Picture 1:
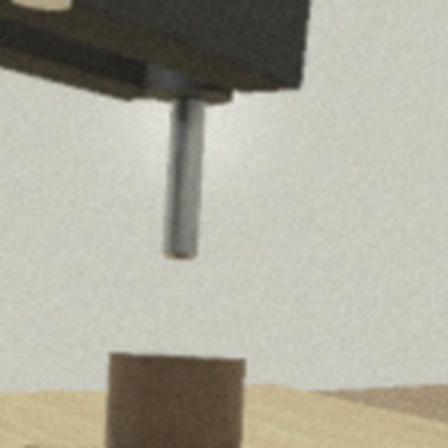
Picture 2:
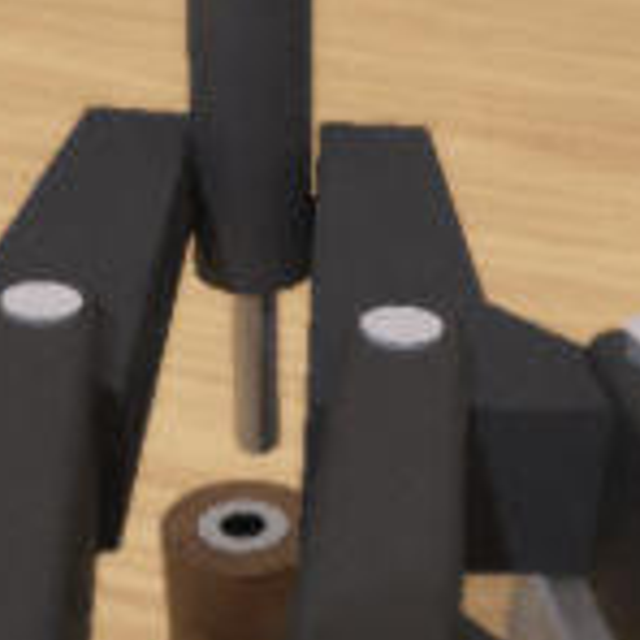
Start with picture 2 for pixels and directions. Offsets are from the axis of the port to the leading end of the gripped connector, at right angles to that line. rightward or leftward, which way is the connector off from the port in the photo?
rightward
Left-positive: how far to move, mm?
1.6 mm
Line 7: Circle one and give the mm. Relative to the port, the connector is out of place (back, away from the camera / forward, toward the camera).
Forward, toward the camera, 2.4 mm
